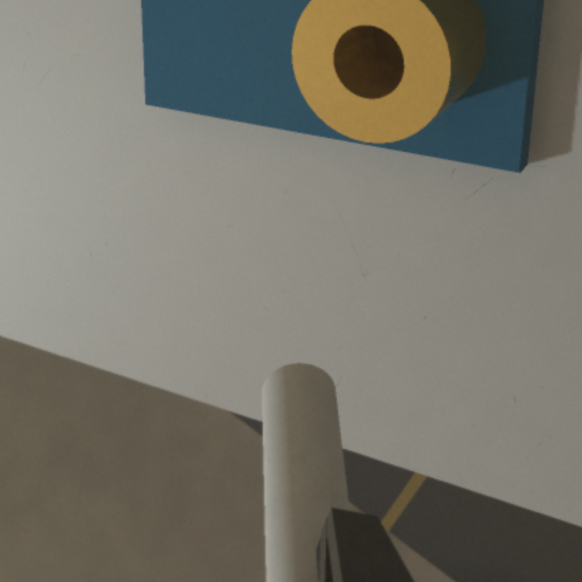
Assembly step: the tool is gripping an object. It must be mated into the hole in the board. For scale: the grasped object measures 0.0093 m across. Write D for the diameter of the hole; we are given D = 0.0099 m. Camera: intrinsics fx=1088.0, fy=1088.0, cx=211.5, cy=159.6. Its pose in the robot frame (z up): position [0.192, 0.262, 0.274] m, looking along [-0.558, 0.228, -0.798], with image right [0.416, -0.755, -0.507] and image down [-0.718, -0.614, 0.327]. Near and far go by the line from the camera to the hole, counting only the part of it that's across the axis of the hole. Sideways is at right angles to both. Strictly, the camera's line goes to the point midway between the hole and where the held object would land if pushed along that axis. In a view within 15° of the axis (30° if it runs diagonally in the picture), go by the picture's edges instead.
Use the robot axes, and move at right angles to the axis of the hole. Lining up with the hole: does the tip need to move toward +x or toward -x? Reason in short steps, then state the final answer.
Move toward the bottom of the picture ≈ -25.2 mm, along [-0.19, -0.98, 0.00]
Move away from the viewer ≈ -27.6 mm, along [-0.98, 0.19, 0.00]
x: -25.2 × -0.19 + -27.6 × -0.98 = 31.8 mm
So: +x
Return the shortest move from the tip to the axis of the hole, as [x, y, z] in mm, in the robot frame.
[31.9, 19.6, 0.0]
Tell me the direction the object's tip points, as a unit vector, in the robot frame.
[-0.14, 0.47, -0.87]
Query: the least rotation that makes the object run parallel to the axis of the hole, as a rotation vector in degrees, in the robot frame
[-28, -9, 0]
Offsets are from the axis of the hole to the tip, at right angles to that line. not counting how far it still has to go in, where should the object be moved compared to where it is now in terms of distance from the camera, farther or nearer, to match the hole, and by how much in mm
nearer, 27.6 mm
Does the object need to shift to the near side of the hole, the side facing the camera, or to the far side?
near
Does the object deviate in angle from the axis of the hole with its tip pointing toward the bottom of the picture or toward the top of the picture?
up
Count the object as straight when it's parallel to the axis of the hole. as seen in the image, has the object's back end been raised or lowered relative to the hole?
it's been lowered.
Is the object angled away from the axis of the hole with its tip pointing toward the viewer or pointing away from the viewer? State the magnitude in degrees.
away, 15°
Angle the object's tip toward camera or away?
toward
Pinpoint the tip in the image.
[298, 392]
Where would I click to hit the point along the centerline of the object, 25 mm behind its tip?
[309, 548]
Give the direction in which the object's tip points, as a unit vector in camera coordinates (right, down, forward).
[0.03, -0.47, 0.88]
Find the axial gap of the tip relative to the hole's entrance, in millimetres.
21.3 mm
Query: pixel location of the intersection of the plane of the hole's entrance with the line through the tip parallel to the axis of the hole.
[365, 317]
